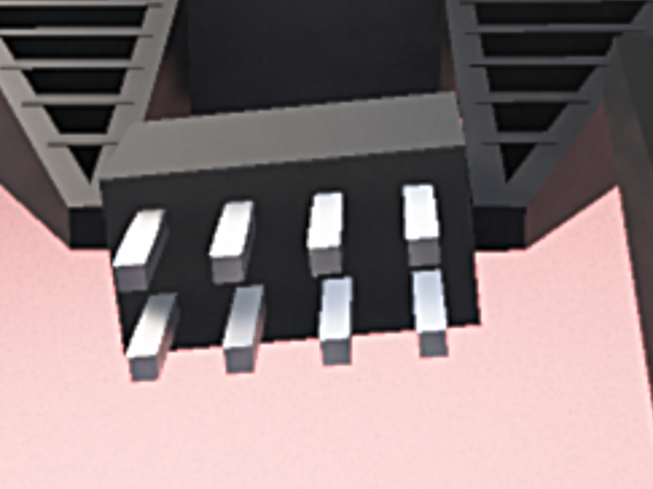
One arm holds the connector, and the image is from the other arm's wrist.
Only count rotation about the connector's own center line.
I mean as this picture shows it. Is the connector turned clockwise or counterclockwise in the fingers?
Counterclockwise
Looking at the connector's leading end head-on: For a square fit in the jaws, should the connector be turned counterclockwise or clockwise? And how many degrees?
Clockwise, 5.6 degrees
